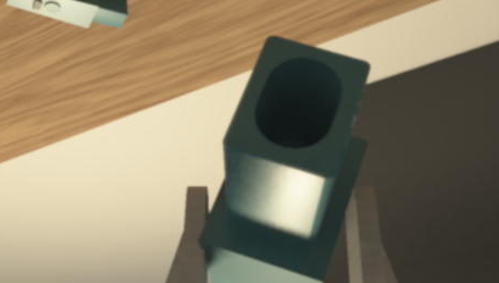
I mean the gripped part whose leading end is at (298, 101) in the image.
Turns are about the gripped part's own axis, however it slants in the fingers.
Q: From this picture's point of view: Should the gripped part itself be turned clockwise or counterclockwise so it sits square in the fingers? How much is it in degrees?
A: Counterclockwise, 20 deg
